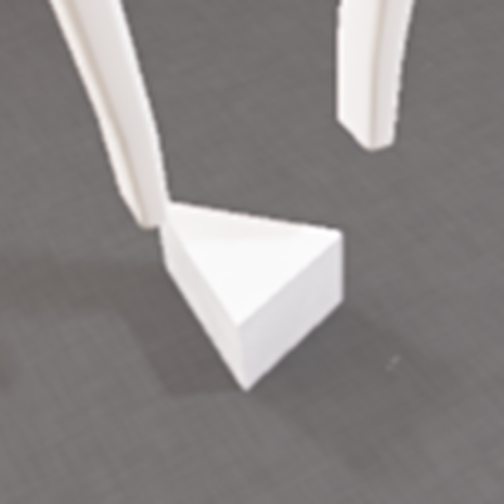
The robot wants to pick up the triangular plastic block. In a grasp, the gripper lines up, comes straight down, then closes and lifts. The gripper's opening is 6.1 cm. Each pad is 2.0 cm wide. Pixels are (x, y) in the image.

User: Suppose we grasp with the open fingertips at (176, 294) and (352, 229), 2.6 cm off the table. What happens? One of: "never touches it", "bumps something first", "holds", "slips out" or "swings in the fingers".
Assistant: holds
